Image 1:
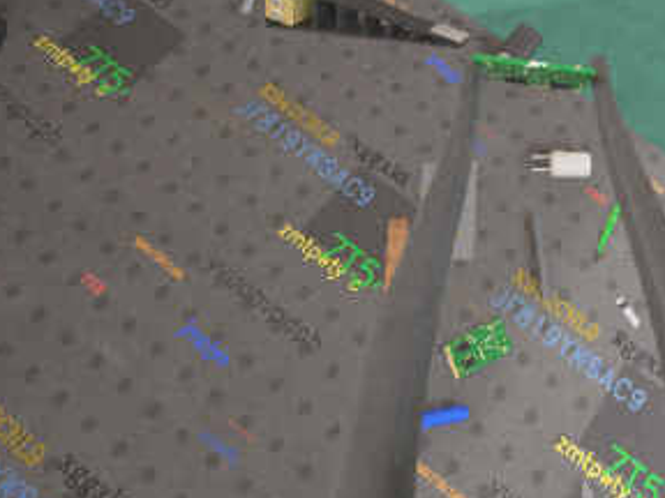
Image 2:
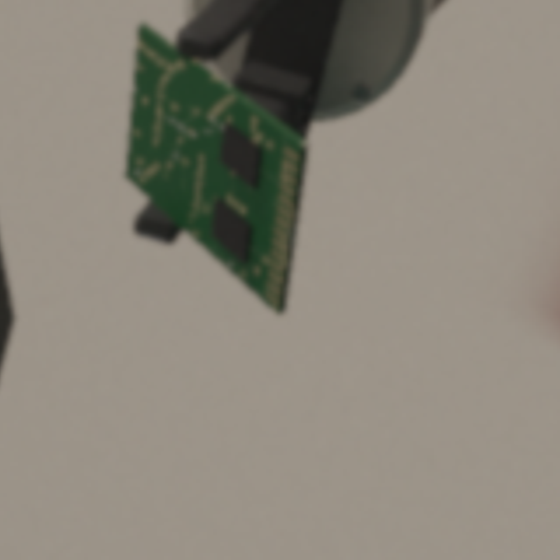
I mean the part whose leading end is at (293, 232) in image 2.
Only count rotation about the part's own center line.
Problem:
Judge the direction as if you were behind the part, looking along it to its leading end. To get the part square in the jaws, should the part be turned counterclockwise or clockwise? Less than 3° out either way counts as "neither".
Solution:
Counterclockwise
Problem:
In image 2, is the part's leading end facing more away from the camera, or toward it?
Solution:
Toward
